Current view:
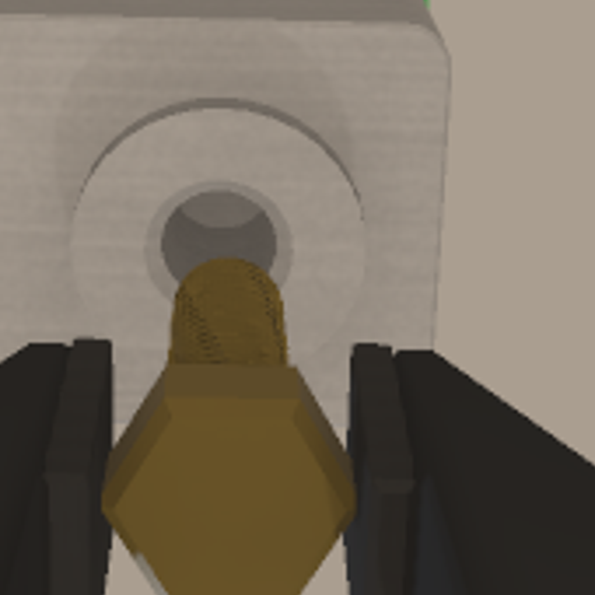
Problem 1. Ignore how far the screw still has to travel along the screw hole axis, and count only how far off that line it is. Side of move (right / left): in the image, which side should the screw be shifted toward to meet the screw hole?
Left
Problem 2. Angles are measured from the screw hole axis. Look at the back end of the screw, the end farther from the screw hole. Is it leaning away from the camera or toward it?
Toward it
